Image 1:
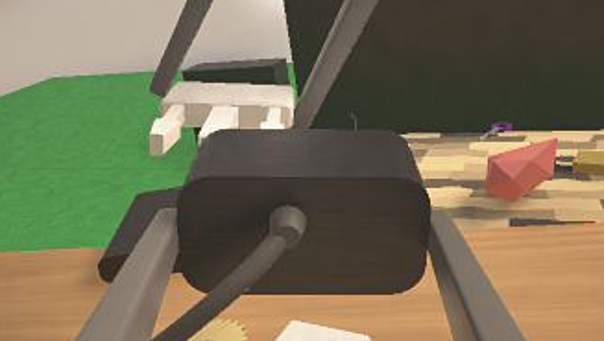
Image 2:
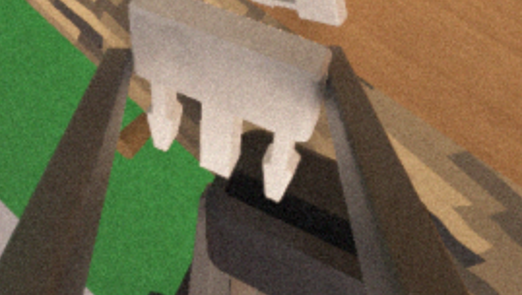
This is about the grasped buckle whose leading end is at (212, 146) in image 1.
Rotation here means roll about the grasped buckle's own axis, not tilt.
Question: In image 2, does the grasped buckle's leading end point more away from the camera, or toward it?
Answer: Away
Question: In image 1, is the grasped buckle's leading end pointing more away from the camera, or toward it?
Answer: Toward
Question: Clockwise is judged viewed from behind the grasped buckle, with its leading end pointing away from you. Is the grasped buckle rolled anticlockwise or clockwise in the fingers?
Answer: Clockwise
